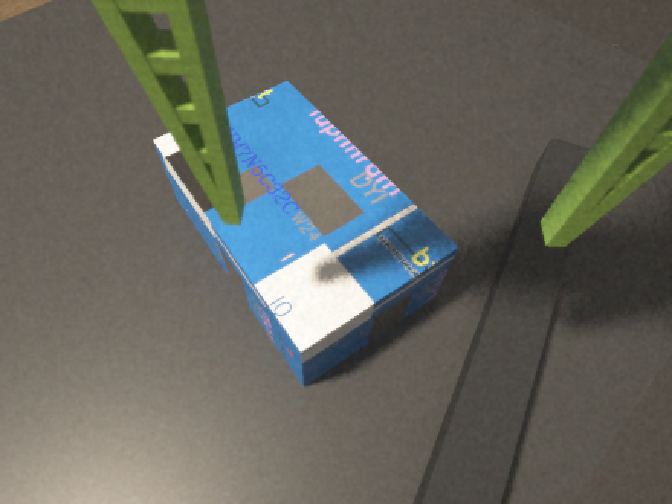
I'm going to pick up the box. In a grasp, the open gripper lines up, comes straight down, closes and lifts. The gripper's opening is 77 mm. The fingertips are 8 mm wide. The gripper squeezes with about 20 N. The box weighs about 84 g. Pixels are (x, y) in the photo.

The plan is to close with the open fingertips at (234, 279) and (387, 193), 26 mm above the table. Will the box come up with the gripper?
Yes.
